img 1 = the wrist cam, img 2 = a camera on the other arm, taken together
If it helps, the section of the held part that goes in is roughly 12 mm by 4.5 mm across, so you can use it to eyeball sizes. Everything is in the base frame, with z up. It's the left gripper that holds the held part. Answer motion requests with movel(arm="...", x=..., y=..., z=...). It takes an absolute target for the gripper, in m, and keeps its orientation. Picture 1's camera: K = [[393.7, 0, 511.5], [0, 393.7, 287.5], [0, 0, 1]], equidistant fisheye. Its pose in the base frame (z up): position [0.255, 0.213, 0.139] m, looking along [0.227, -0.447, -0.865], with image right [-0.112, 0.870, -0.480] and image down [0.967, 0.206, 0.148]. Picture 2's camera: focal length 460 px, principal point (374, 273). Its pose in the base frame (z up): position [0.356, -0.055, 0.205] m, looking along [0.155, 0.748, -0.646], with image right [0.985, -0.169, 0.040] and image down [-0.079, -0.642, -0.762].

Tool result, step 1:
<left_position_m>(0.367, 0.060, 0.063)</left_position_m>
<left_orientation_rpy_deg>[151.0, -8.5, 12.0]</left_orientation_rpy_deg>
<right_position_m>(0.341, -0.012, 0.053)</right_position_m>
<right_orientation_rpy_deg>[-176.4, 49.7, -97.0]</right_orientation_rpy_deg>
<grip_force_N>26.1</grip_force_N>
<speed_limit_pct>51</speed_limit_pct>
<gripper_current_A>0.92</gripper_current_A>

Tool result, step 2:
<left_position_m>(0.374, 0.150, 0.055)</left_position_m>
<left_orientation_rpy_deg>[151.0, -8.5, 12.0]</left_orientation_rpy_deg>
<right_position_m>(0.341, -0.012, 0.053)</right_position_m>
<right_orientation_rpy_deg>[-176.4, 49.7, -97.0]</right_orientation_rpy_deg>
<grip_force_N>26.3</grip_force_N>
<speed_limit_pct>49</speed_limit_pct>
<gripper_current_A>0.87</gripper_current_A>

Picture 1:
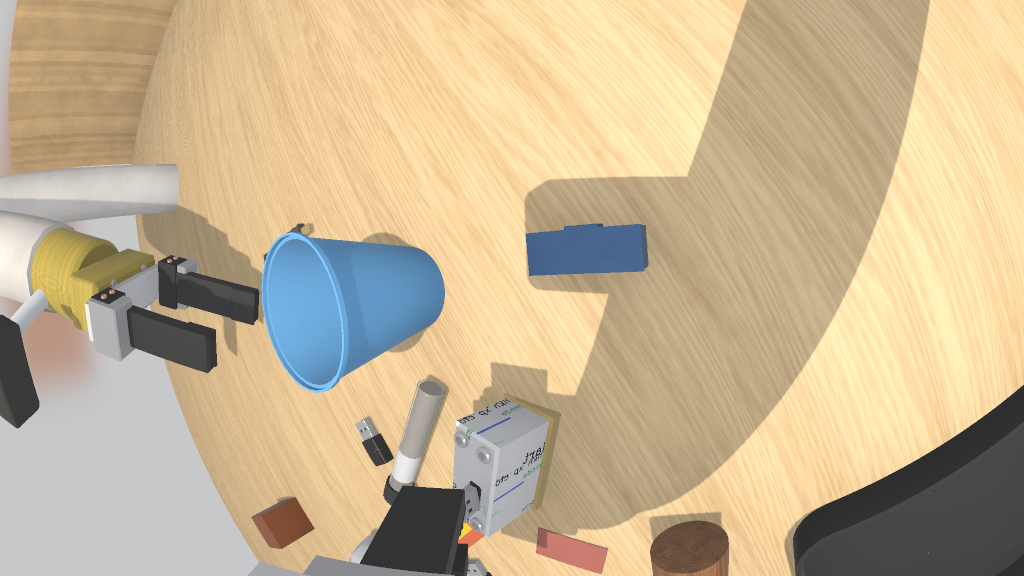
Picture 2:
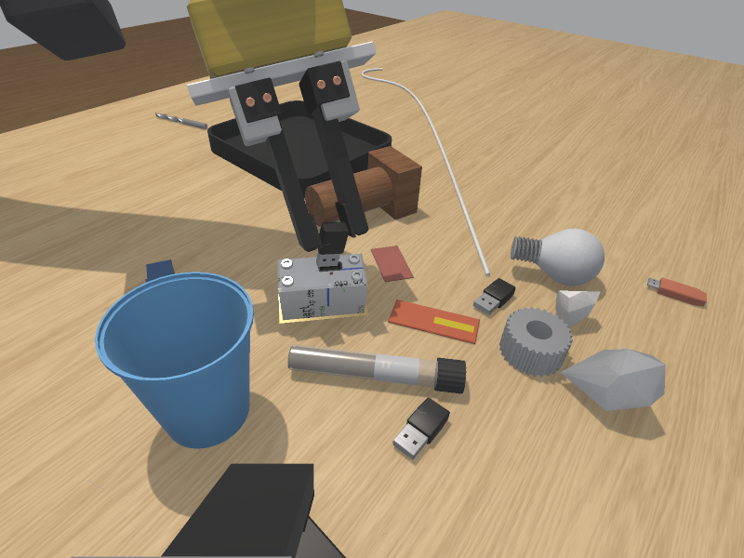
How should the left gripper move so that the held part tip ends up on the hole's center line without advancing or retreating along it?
movel(arm="left", x=0.376, y=0.149, z=0.055)

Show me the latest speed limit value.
49%
